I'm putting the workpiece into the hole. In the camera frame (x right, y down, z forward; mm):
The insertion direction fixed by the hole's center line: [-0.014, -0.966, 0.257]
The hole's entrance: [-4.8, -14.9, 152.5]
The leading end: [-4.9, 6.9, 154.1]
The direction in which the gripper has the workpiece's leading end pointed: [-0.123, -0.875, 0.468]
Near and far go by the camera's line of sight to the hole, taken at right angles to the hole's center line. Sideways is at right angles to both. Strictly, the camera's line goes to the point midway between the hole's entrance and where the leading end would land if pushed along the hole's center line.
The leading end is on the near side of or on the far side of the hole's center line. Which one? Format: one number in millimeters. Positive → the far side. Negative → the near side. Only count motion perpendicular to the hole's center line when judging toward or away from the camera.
+7.2

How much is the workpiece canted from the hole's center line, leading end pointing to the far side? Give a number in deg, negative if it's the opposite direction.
+13

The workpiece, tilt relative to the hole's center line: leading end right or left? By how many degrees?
6° left
